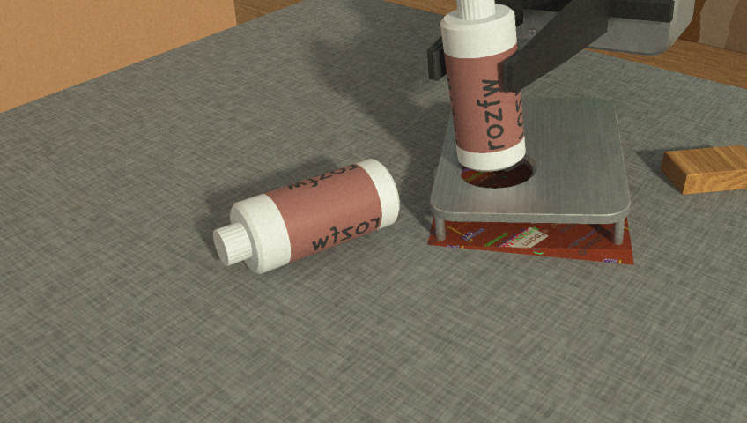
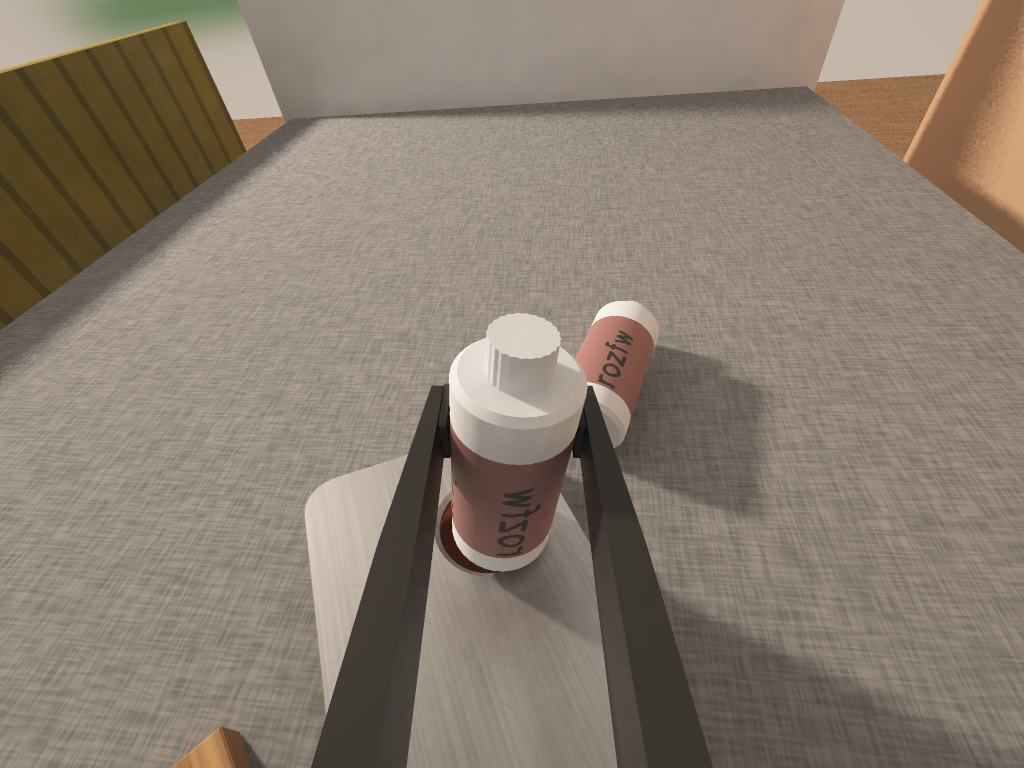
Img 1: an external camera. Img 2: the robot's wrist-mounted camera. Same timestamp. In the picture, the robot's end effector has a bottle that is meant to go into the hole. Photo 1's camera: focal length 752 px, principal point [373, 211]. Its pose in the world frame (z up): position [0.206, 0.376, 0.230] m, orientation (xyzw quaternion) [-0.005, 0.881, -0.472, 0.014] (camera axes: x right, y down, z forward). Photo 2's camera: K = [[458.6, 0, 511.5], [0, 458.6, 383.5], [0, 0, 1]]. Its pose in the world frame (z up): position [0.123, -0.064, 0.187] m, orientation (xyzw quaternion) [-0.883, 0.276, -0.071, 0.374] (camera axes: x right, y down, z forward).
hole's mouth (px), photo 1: [496, 167]
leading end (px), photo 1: [491, 157]
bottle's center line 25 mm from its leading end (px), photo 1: [487, 115]
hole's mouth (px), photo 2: [489, 521]
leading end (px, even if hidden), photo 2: [500, 526]
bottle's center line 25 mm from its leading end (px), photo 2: [505, 489]
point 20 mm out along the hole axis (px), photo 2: [487, 493]
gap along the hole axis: 3.4 mm
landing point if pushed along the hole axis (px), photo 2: [500, 530]
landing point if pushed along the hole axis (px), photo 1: [491, 162]
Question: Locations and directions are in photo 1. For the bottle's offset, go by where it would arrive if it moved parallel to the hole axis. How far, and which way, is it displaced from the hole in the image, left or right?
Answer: 2.3 mm left
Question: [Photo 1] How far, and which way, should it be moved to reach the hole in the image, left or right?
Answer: 2.3 mm right
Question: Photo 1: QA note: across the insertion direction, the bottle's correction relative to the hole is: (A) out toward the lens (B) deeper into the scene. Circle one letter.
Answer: A
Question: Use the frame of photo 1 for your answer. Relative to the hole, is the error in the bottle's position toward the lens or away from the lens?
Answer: Away from the lens
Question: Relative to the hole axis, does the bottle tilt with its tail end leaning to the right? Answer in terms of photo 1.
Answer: no
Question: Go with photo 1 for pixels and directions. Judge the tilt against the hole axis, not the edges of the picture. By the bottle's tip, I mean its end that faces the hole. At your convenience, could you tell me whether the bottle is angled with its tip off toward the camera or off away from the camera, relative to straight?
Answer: Toward
